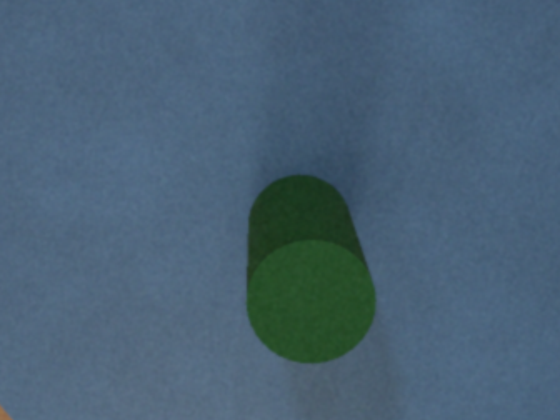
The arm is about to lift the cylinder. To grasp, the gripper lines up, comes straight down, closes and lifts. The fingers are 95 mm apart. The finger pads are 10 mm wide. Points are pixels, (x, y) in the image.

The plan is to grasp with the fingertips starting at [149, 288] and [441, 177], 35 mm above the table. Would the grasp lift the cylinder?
Yes
